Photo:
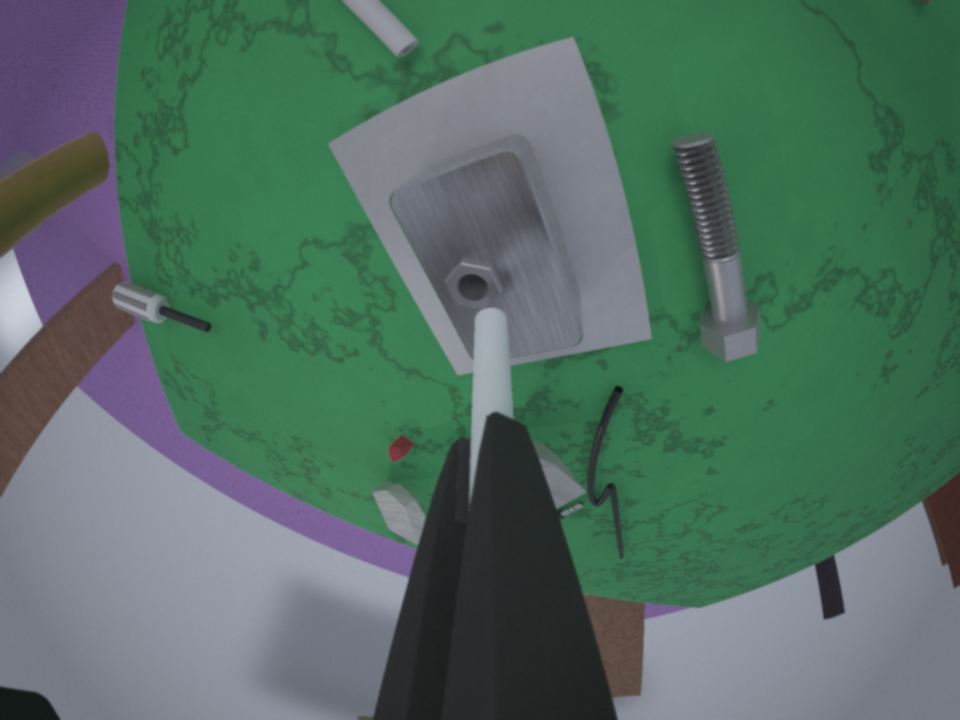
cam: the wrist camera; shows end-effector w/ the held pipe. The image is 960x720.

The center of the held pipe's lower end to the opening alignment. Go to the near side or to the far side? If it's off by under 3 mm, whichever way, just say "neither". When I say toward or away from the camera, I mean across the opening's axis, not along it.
Near side
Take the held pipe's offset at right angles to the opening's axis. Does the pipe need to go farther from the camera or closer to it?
Closer to the camera, by 5 mm.
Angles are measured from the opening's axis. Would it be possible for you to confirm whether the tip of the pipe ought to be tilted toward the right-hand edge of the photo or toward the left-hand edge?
It ought to be tilted toward the right-hand edge.
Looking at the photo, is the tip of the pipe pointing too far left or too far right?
It's pointing too far left.
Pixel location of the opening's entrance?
(472, 287)
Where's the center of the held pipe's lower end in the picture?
(491, 320)
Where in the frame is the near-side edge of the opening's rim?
(476, 274)
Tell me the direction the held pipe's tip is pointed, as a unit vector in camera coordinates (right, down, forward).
[0.01, -0.70, 0.71]
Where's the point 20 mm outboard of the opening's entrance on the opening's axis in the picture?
(462, 316)
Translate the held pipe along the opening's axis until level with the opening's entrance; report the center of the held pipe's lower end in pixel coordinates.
(495, 305)
